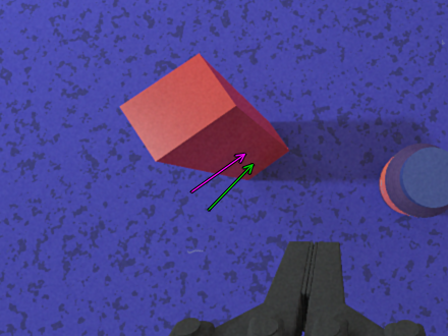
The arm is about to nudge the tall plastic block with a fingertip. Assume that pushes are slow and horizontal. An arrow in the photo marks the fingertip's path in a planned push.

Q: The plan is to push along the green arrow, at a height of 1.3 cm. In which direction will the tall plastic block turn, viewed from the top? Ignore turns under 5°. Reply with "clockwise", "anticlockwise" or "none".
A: anticlockwise
